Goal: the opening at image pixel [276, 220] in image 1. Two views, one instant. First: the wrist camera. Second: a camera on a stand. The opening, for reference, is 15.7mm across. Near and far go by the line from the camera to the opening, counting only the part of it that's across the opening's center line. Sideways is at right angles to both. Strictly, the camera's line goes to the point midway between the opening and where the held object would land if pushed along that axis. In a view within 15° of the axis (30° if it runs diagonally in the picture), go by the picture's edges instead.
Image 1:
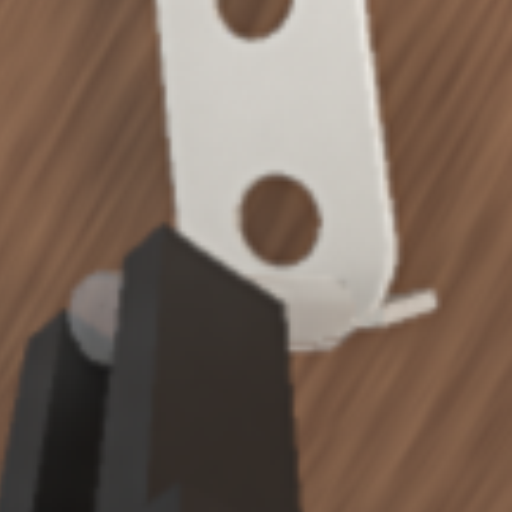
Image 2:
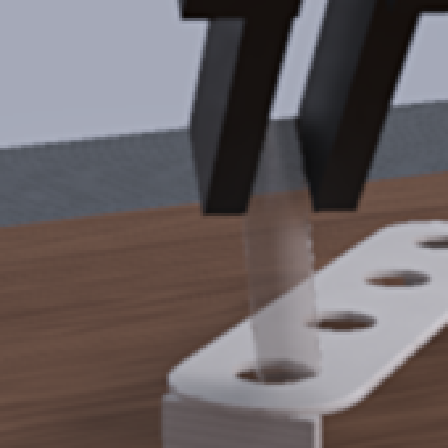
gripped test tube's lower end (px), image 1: (325, 310)
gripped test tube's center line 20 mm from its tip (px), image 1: (240, 315)
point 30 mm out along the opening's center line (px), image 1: (169, 234)
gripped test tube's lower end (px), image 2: (289, 376)
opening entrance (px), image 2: (272, 371)
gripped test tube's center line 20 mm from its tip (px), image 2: (279, 266)
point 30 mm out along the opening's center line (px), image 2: (271, 218)
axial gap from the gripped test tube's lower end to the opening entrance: 4.6 mm
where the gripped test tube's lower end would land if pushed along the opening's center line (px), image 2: (289, 400)
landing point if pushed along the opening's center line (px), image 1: (339, 307)
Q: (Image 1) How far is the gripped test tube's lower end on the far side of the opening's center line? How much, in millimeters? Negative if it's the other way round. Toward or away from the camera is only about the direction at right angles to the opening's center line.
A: -7.3
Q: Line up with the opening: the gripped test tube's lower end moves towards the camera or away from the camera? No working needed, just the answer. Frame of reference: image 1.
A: away
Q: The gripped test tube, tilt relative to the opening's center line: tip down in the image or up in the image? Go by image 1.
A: down
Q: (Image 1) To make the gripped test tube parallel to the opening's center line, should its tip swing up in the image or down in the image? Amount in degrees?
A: 7° up
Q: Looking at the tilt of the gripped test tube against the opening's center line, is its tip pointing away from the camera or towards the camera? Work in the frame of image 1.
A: towards
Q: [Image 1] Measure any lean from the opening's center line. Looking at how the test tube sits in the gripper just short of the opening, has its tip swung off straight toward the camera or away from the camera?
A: Its tip has swung 7° toward the camera.
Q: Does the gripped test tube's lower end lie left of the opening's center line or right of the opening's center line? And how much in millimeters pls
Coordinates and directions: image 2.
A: 3.1 mm right
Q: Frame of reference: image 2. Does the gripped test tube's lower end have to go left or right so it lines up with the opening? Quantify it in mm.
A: 3.1 mm left
